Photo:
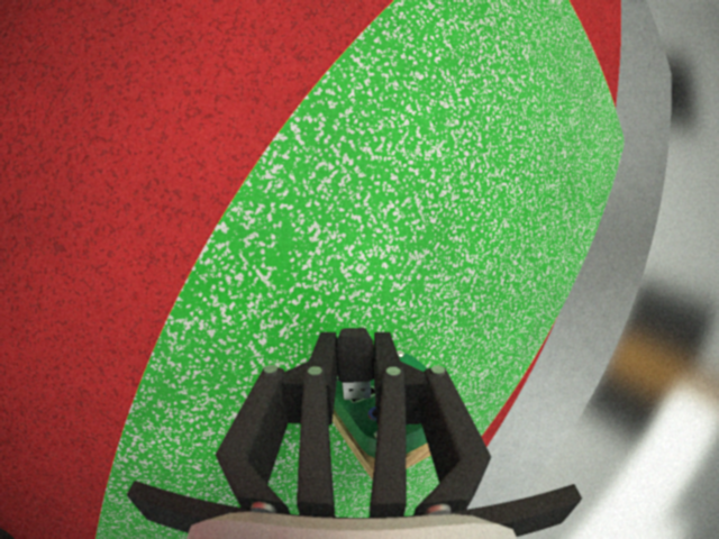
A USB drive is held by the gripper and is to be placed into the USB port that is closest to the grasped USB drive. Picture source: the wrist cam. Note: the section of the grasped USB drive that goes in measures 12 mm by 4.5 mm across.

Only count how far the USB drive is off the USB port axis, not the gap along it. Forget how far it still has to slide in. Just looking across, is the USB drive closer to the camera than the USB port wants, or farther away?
closer
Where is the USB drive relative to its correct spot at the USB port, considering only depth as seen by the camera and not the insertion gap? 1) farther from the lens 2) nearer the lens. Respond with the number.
2
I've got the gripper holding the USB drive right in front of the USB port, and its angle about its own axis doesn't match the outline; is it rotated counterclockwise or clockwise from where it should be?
It's rotated 27° clockwise from where it should be.
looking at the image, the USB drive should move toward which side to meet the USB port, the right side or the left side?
the right side
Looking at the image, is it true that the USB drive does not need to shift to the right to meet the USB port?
No
